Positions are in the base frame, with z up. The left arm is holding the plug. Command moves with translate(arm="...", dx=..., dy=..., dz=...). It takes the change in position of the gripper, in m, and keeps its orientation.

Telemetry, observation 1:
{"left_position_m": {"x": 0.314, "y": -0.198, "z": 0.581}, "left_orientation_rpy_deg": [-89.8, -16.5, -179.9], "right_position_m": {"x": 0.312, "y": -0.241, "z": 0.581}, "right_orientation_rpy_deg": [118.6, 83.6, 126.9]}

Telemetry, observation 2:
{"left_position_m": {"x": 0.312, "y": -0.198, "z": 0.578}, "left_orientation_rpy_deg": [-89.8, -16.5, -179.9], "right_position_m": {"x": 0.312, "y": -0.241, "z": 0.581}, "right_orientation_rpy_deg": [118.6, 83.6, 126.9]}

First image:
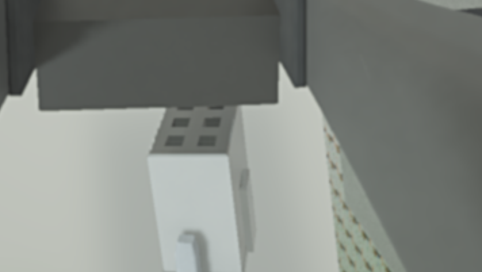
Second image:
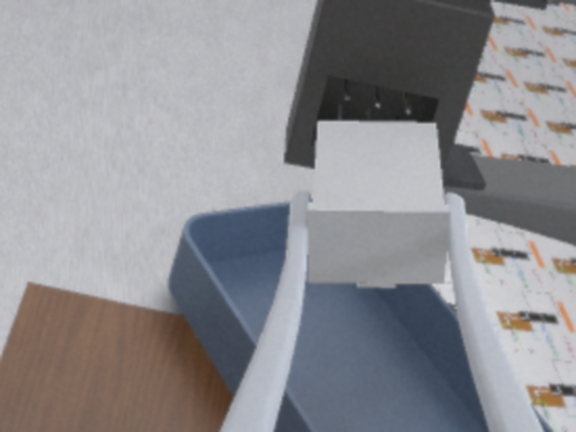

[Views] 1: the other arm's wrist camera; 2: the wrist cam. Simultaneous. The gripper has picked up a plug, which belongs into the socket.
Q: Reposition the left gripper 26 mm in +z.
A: translate(arm="left", dx=0.000, dy=0.000, dz=0.026)
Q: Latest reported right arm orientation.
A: [118.6, 83.6, 126.9]
